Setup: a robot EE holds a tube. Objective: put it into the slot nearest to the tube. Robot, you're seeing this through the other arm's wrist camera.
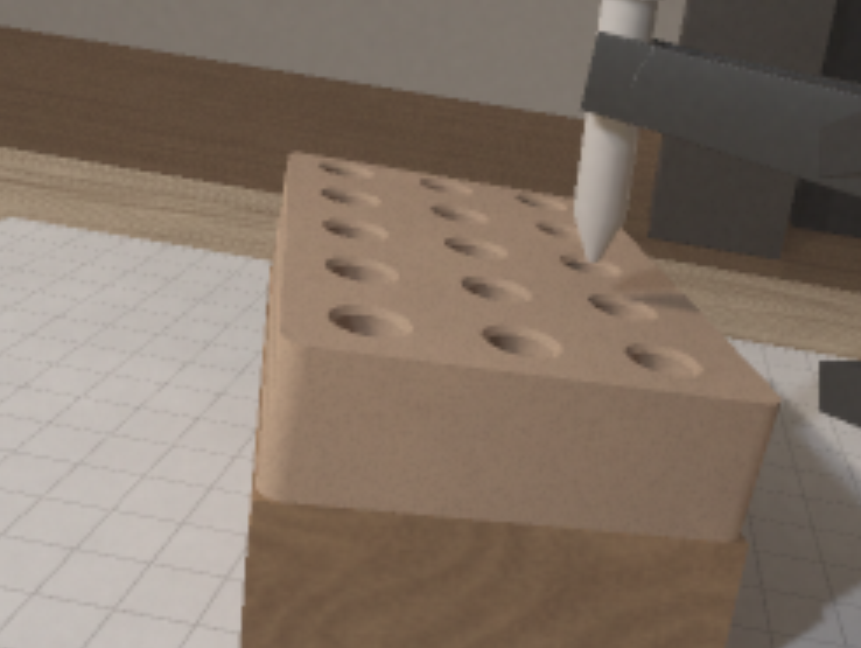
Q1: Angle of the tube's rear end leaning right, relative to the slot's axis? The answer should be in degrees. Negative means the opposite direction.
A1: -6

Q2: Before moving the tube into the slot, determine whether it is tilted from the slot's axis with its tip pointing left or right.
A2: Right

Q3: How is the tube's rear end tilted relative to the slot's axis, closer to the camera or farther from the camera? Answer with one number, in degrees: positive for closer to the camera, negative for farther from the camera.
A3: -1

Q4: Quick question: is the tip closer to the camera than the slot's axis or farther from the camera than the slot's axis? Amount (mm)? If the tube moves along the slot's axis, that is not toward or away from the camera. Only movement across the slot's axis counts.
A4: Unclear from this view: somewhere between 4.0 mm closer and 10.0 mm farther. I'd look again from closer, or from another side.
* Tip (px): [593, 260]
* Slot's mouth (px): [623, 307]
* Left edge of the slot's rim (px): [594, 300]
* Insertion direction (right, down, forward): [-0.21, 0.94, 0.28]
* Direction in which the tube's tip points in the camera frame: [-0.12, 0.96, 0.25]
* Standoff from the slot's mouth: 10.1 mm
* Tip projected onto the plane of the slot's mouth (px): [584, 294]
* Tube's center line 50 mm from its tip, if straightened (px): [637, 80]
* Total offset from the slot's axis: 11.3 mm
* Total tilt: 6°
